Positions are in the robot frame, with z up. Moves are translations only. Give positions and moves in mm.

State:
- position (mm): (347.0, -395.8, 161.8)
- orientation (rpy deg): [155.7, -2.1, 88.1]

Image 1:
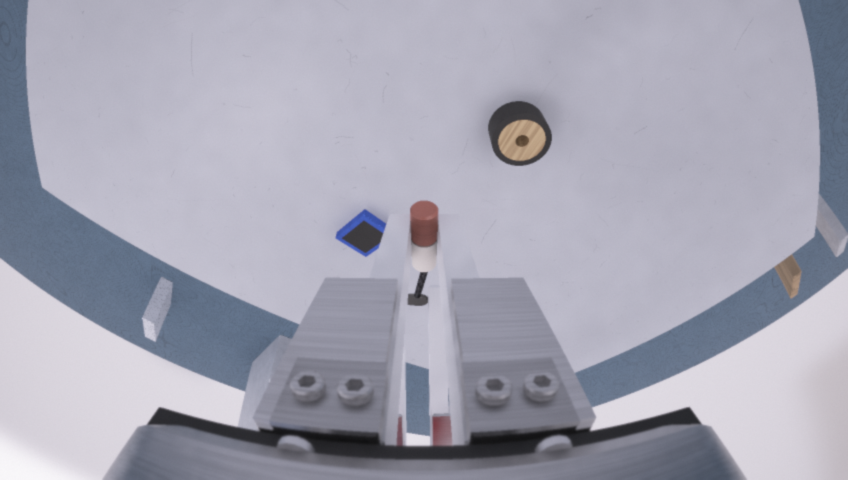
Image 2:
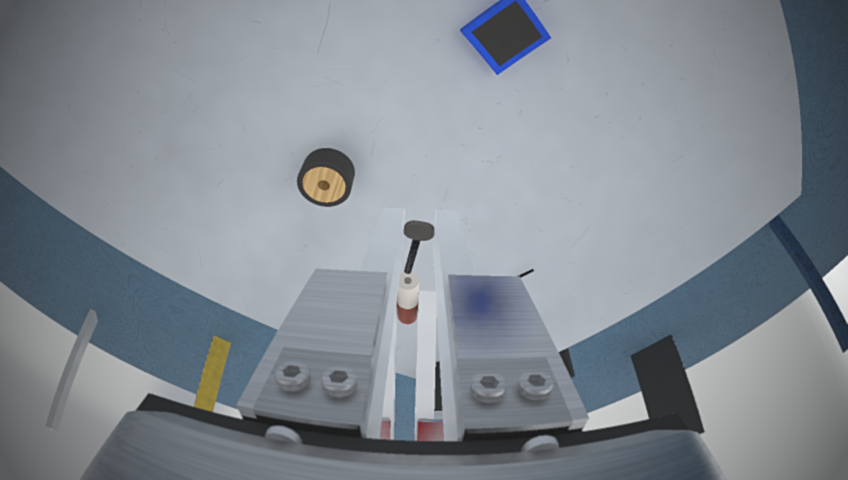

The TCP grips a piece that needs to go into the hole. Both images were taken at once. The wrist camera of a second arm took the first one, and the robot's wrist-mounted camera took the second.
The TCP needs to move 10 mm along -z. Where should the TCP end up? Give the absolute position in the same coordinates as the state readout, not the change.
(347.0, -395.8, 151.8)
